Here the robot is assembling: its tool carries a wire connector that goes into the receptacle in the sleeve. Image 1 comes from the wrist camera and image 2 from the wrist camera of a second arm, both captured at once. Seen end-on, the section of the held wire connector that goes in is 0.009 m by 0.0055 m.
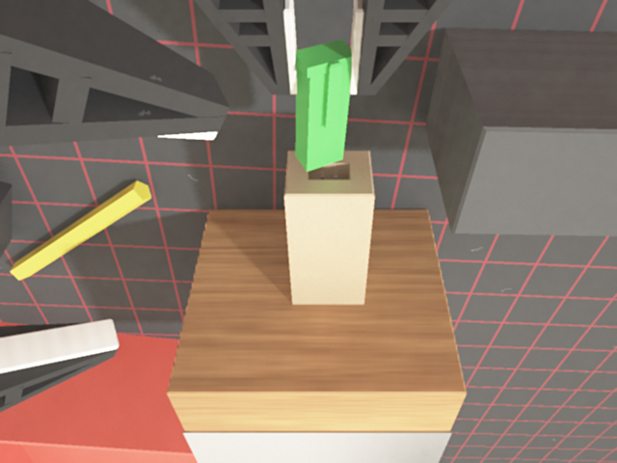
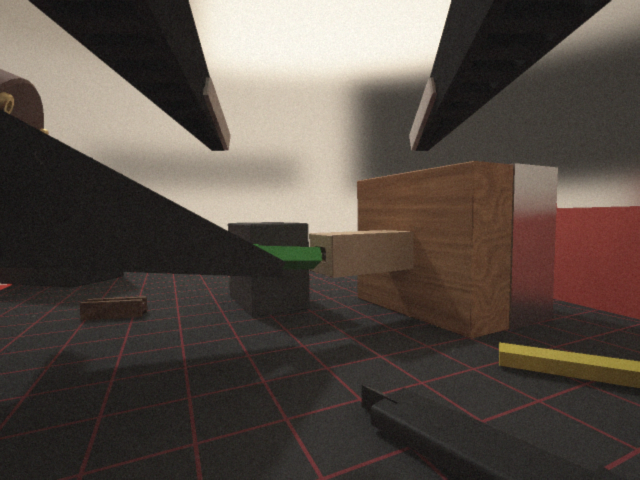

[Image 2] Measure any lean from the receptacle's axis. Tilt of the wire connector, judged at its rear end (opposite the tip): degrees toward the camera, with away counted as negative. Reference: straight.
-2°
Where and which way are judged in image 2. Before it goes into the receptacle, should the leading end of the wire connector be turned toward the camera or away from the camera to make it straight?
away
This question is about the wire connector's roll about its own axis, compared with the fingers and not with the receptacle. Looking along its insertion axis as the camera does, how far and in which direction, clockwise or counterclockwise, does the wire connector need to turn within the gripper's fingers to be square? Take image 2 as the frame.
It needs to turn 29° clockwise in the fingers.
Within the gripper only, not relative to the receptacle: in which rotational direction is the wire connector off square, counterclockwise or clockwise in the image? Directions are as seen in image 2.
Counterclockwise
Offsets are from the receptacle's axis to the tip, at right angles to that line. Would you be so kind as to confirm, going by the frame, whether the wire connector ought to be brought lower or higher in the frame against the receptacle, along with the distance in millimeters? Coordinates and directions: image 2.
Higher, 2 mm
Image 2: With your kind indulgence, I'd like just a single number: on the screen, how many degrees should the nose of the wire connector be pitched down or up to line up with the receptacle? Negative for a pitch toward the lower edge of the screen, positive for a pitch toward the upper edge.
+5°
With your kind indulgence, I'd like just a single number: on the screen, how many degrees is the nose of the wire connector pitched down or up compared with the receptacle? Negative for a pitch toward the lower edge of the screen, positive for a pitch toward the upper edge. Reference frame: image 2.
-5°
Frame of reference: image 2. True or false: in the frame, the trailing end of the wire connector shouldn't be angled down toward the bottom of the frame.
False
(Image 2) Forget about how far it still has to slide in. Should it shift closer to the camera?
No
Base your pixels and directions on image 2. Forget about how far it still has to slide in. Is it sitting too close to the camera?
Yes
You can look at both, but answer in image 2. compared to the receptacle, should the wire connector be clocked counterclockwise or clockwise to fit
clockwise
